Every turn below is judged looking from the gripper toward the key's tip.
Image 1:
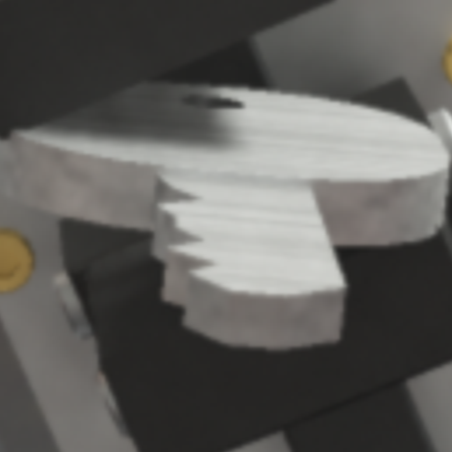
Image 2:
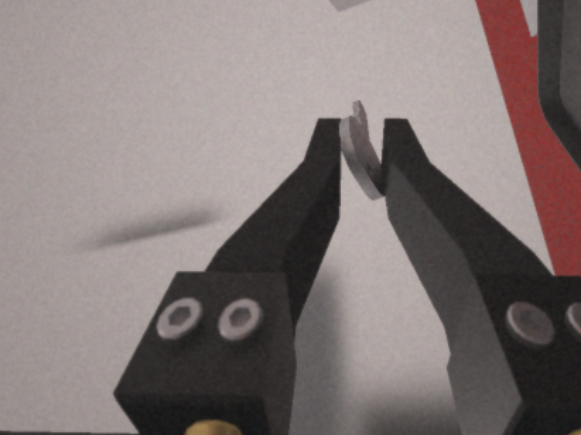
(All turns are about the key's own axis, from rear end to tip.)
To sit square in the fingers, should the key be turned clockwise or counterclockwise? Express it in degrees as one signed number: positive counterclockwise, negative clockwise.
-28.8

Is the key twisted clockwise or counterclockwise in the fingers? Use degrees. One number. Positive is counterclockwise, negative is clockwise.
+28.8

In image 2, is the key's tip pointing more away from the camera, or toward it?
Away
